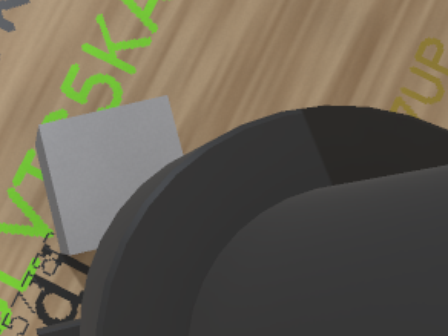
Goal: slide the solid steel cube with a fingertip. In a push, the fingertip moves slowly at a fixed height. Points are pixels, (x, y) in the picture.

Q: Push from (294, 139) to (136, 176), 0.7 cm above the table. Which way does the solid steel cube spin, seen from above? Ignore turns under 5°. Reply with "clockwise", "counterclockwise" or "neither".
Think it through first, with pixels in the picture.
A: In the picture, it goes mostly left.
The center of mass is at (109, 180). Projected to the push's height, it's at (105, 183).
The push's line passes through the center of mass.
Pushing left, through the center of mass, slides it with almost no turn.
Answer: neither
